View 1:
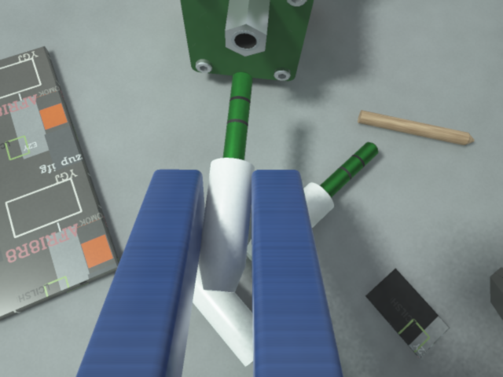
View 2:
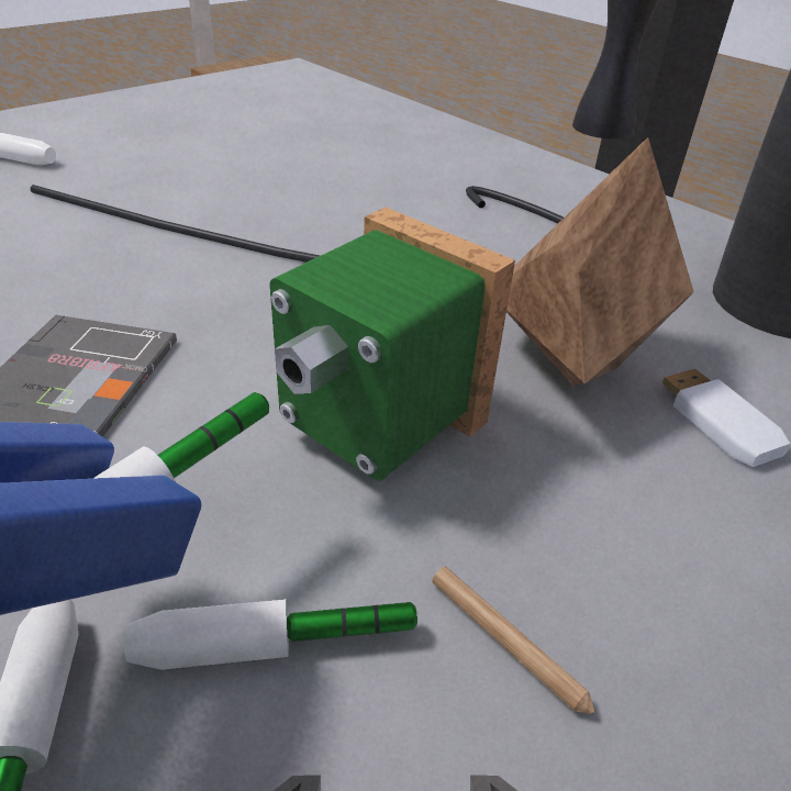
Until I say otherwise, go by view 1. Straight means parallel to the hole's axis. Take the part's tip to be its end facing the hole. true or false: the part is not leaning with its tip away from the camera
true
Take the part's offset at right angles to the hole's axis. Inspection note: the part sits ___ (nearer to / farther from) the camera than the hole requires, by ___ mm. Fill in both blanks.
Farther from, 4 mm
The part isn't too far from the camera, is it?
Yes, it is.
